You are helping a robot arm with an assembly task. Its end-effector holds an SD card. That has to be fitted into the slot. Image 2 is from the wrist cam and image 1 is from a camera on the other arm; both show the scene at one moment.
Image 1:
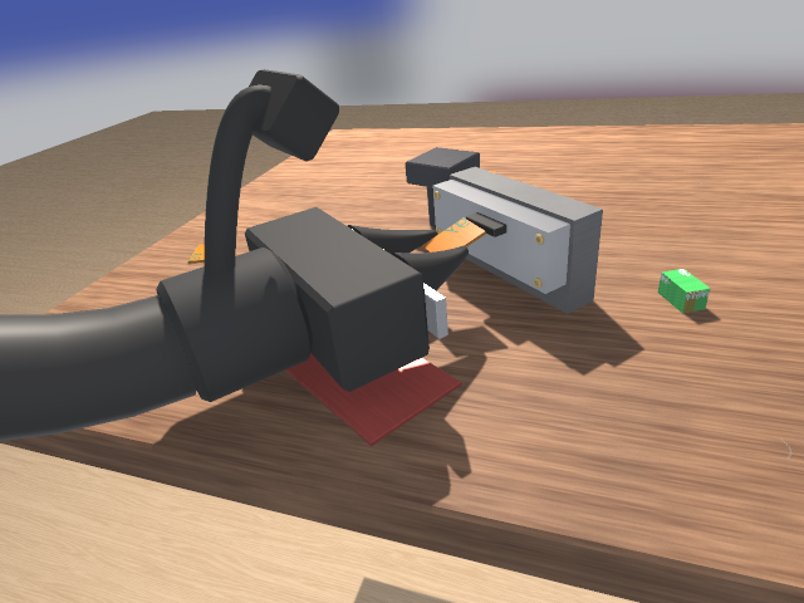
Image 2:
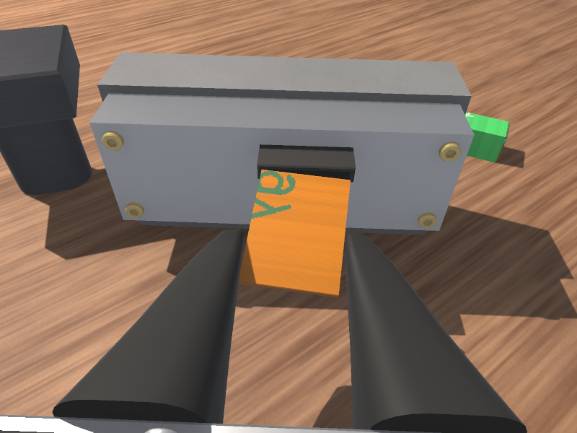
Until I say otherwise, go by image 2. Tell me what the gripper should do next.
Swing the SD card's tail end 7 deg right and 19 deg towards the camera, pivoting on its leading end. Move the SD card 2.0 mm away from the camera. Then slide it straight in.
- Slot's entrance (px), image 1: (479, 226)
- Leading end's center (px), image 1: (474, 225)
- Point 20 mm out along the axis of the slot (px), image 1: (453, 236)
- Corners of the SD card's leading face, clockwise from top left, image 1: (463, 217), (485, 230), (486, 233), (464, 220)
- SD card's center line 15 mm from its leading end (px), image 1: (454, 238)
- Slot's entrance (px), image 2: (305, 174)
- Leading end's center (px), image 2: (305, 176)
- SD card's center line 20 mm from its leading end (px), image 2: (295, 244)
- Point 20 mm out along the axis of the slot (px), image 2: (305, 225)
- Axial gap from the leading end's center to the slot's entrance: 3.5 mm
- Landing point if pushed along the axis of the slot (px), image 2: (305, 168)
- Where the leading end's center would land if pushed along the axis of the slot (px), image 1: (479, 223)
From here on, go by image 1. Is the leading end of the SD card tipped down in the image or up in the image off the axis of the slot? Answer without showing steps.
Up
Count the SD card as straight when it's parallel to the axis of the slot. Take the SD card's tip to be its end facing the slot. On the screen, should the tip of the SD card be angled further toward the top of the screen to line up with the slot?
No
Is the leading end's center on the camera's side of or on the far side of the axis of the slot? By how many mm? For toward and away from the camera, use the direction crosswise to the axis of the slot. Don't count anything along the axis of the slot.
0.9 mm to the camera's side
